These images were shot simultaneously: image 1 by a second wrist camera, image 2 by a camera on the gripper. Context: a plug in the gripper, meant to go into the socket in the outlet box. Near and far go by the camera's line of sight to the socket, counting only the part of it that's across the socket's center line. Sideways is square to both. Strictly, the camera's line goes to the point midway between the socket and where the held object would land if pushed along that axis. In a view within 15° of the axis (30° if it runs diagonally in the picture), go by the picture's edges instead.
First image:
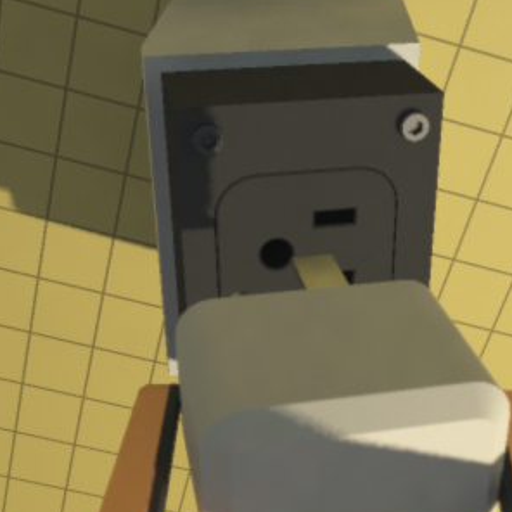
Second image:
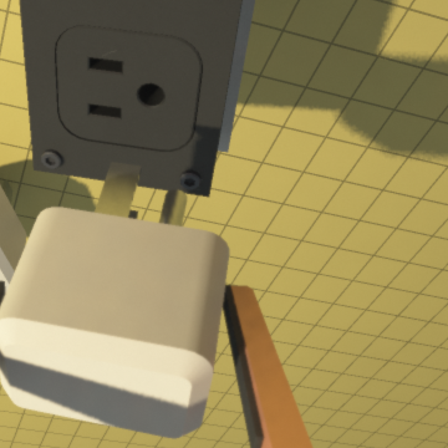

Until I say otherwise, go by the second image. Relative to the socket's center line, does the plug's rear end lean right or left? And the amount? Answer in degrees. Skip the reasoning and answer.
0.0 degrees

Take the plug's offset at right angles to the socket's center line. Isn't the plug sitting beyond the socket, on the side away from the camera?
Yes

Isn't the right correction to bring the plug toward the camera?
Yes

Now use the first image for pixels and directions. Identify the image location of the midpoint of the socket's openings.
(307, 251)

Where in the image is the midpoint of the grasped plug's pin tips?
(279, 299)

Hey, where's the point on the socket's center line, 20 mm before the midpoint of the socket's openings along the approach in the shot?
(332, 301)

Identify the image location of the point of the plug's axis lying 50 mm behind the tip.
(362, 498)

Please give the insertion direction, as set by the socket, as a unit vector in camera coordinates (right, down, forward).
[-0.22, -0.50, 0.84]

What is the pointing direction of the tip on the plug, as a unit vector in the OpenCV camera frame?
[-0.22, -0.50, 0.84]

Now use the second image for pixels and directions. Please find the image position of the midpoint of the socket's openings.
(126, 92)

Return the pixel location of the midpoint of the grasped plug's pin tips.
(149, 192)

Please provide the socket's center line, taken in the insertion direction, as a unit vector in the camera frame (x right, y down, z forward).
[0.22, -0.72, 0.66]

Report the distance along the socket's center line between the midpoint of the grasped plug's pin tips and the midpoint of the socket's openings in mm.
27 mm

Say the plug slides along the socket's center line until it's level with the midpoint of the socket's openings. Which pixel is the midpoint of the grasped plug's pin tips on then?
(169, 117)

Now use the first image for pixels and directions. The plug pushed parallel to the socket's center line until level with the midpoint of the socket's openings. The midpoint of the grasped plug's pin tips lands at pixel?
(250, 230)

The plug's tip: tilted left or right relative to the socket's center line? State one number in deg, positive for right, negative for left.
0.0
